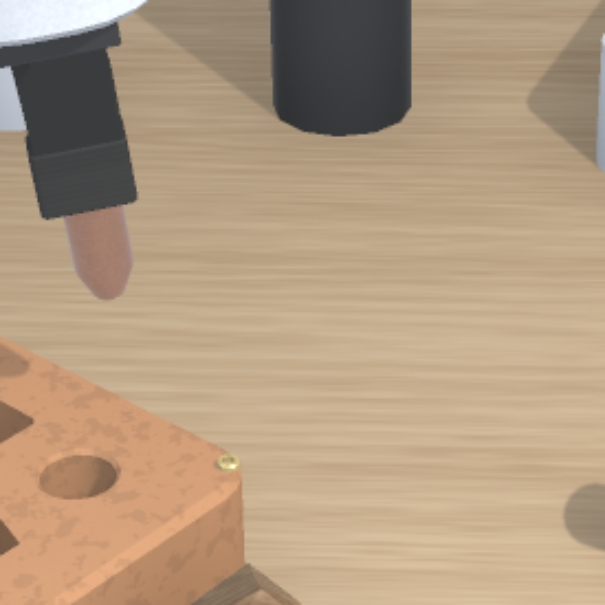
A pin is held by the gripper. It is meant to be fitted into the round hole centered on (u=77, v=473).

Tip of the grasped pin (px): (108, 286)
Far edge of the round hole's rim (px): (76, 451)
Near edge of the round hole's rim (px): (79, 496)
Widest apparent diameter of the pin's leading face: 35 px
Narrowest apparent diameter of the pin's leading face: 26 px
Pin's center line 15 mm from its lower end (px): (98, 236)
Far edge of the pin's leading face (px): (107, 274)
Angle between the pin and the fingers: 10.9°
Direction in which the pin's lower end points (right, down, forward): [0.07, 0.71, 0.70]

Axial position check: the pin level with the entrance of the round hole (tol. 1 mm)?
No
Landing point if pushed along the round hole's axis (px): (117, 422)
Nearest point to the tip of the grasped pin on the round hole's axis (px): (66, 334)

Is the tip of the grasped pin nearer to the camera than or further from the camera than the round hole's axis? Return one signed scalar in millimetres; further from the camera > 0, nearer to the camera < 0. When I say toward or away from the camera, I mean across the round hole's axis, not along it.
17.2

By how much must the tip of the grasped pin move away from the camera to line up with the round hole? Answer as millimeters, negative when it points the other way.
-17.2

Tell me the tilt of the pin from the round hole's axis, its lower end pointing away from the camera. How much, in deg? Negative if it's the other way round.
16.7

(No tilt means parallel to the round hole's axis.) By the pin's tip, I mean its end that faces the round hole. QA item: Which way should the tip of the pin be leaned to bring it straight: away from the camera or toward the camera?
The tip should be leaned 16.7° toward the camera.

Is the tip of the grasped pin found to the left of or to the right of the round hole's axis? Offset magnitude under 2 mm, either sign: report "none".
Right

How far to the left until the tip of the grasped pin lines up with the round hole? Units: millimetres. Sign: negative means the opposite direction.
9.0
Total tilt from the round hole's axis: 17.5°
